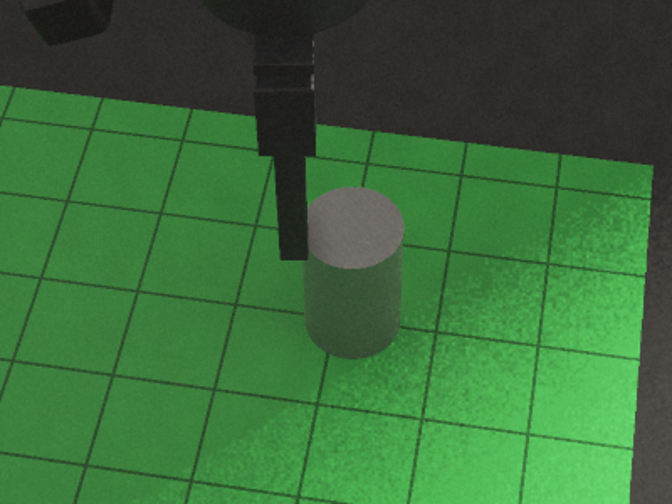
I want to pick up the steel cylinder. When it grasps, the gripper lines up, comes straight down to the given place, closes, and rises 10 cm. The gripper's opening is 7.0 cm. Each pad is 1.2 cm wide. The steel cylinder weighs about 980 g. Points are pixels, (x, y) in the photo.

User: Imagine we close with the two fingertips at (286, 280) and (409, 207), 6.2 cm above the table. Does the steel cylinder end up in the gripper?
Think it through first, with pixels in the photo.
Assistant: Way in: clear.
The fingers overlap it by 1.2 cm from their tips.
Width at the pads: 4.6 cm
Once gripped, the pads press on it head-on.
Weight: about 980 g
Center of mass: (352, 274), 0.1 cm horizontally from the middle of where it's gripped
The pads can hold that.
Answer: Yes
